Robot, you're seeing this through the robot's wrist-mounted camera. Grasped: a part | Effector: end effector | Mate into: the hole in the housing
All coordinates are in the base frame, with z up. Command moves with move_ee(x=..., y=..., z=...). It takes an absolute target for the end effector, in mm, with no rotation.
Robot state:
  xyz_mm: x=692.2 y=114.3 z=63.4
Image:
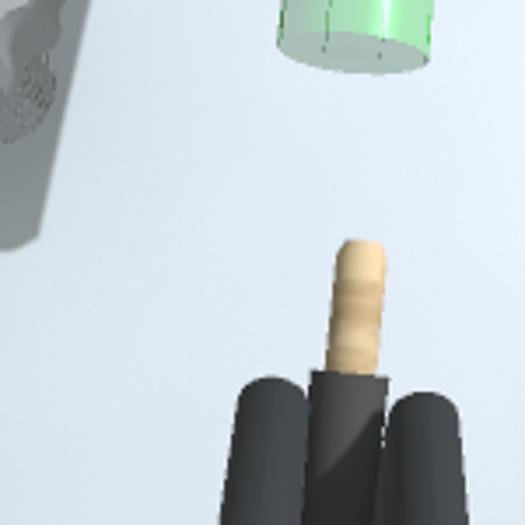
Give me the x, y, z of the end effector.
x=692.2 y=114.3 z=63.4
